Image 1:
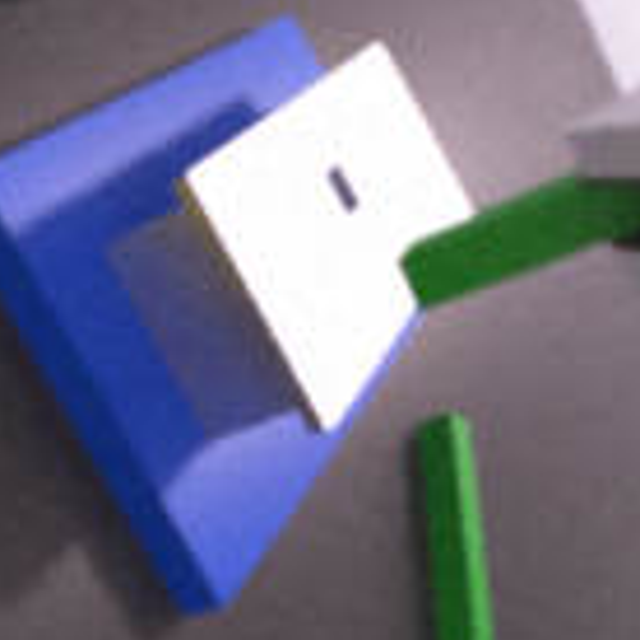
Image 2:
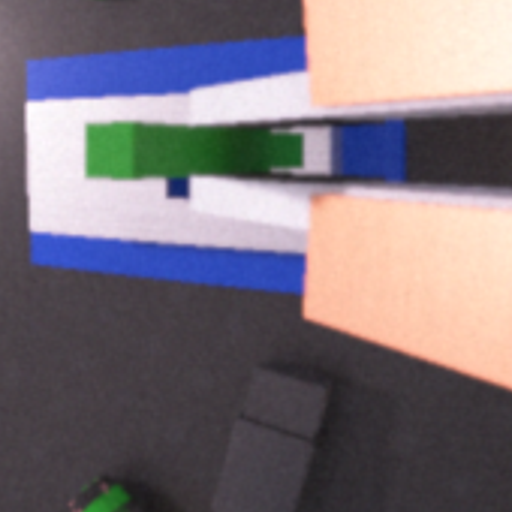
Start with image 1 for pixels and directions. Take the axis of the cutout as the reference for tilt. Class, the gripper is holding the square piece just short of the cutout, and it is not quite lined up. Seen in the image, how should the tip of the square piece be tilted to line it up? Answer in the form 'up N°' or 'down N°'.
down 2.9°
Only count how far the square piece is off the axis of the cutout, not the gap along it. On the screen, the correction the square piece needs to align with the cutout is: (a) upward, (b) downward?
(a) upward
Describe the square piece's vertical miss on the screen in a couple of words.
Too far down
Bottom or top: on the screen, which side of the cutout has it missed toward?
bottom
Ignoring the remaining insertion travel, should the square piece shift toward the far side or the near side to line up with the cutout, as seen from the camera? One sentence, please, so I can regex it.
It should shift toward the far side.
